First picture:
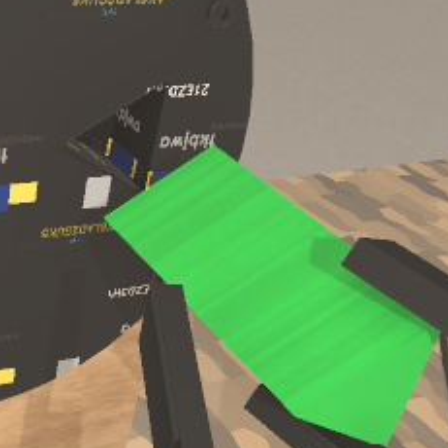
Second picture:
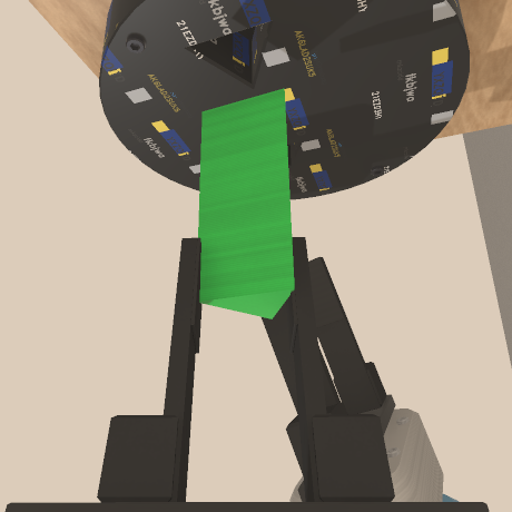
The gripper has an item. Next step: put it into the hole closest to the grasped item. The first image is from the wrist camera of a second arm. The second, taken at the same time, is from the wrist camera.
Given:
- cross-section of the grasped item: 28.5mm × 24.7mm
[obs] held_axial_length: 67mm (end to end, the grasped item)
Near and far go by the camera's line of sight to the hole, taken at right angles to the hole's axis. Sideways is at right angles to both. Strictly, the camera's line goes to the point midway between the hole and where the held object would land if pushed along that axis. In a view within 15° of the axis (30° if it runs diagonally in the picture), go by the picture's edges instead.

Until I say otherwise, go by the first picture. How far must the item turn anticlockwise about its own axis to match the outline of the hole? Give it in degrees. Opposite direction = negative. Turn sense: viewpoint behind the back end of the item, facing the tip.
-1
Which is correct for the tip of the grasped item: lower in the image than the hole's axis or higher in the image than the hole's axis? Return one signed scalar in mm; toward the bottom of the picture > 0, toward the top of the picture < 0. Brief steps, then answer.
Tip at [168, 208], hole at [127, 142]
Gap along the axis ≈ 26.2 mm
Pushed straight in, it lands at [116, 160]
Its miss has a component of 20.2 px toward the bottom of the picture
Scale that way ≈ 4.22 px/mm
Offset = 20.2 / 4.22 = 4.8 mm
=> 4.8
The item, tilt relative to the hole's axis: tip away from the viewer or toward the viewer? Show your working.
If it were straight, the item would be seen about 42° from end-on
It's seen about 44° from end-on
Its back end leans 44 - 42 = 2° away from the viewer, so its tip points toward the viewer
=> toward
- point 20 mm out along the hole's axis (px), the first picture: [167, 177]
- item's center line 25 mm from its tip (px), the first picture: [232, 266]
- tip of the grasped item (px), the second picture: [251, 116]
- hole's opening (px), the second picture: [236, 54]
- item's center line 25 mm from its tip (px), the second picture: [251, 179]
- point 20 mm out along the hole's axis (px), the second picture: [236, 100]
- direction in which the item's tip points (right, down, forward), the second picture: [0.00, -0.93, 0.38]
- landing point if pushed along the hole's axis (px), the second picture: [250, 56]
